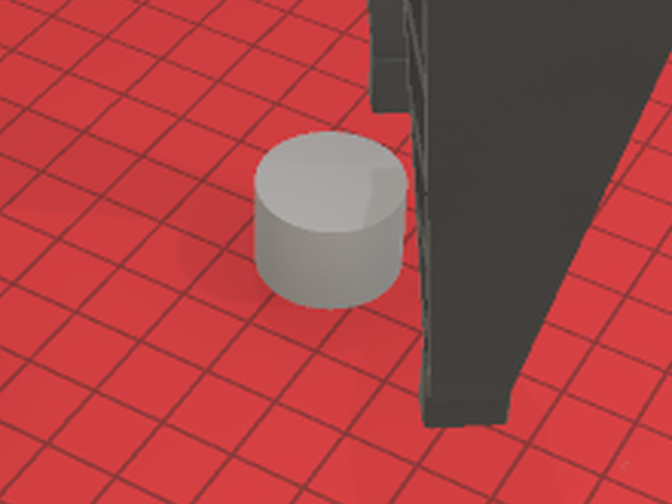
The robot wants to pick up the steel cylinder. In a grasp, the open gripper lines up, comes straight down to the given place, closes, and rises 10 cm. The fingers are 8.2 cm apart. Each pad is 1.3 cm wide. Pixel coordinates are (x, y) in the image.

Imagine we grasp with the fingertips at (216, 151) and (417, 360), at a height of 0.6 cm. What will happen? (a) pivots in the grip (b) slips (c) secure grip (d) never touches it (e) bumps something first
c
